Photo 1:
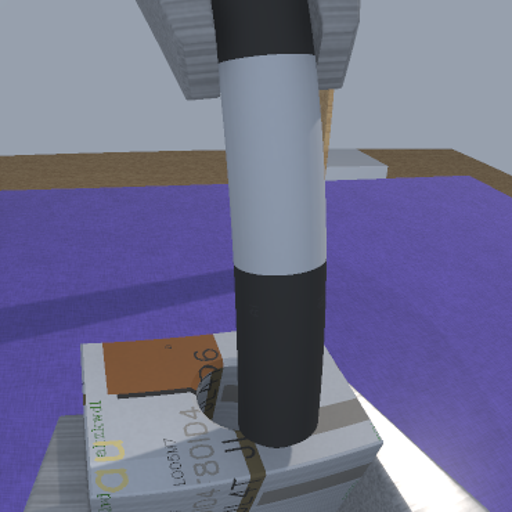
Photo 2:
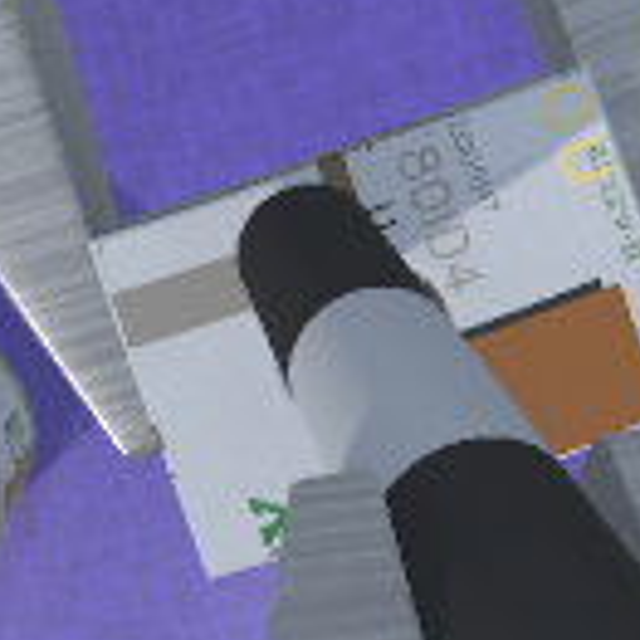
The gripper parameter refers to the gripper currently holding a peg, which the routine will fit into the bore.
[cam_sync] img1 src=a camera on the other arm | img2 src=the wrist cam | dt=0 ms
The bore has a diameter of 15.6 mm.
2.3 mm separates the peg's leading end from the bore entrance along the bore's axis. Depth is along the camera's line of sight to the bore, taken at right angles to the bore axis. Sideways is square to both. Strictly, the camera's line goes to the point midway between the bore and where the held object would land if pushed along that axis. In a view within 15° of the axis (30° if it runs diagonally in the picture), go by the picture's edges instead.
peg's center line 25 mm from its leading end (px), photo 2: (362, 345)

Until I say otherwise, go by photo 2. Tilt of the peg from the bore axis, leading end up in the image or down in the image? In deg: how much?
14 deg up
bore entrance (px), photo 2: (371, 345)

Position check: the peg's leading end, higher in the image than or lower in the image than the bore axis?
higher

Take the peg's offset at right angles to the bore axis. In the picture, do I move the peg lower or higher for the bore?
Move it lower in the picture.
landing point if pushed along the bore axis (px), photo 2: (303, 242)
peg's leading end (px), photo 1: (277, 430)
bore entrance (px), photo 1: (240, 392)
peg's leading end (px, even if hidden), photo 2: (303, 244)
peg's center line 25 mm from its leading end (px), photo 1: (280, 289)
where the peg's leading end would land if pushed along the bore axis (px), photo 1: (274, 438)

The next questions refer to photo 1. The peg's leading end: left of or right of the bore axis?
right

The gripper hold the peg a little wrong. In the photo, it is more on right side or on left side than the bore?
Right side
